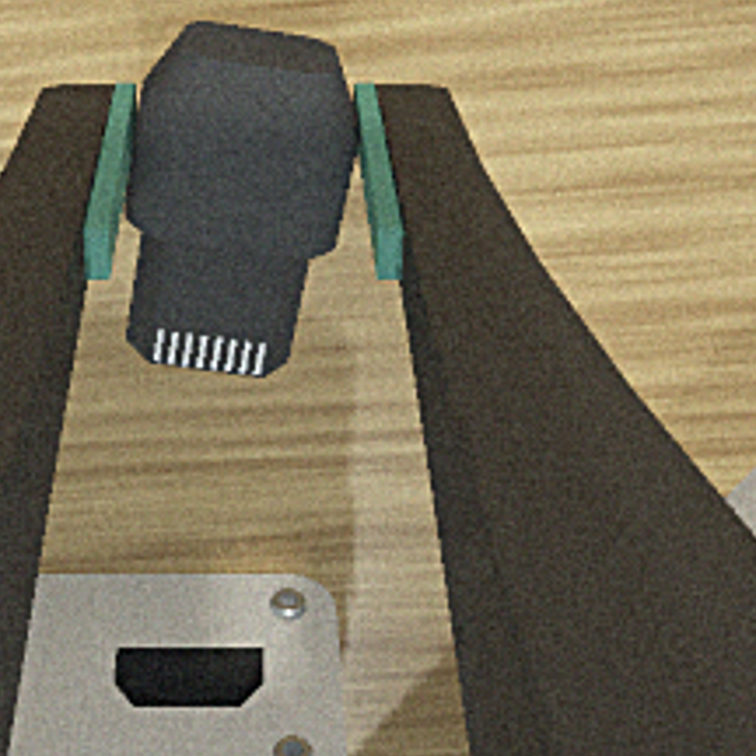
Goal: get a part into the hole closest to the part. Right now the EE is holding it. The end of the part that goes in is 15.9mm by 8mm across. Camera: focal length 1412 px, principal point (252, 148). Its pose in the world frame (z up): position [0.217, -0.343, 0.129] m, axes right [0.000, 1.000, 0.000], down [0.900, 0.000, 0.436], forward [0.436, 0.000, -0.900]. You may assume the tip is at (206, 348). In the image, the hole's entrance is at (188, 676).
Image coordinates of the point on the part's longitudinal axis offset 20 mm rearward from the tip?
(239, 166)
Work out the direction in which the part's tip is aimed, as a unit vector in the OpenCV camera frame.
[-0.16, 0.89, 0.43]
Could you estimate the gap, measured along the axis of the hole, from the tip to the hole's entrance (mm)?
40.8
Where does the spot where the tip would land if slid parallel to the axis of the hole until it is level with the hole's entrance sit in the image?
(212, 660)
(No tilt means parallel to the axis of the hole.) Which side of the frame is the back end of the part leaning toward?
Right
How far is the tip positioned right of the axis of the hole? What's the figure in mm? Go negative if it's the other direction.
2.6
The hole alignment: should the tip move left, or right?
left
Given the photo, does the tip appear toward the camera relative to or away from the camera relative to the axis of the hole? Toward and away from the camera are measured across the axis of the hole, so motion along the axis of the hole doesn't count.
away
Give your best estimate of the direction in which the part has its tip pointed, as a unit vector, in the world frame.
[0.99, -0.16, 0.00]
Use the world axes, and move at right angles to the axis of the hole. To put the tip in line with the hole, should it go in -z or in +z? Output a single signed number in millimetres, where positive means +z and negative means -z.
2.3
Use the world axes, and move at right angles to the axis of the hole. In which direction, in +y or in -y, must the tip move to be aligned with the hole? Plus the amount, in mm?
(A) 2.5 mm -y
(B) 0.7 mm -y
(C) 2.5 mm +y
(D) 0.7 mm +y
A
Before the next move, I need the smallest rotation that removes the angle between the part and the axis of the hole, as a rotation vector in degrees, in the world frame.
[0, 0, 9]
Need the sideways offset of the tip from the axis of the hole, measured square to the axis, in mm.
3.4
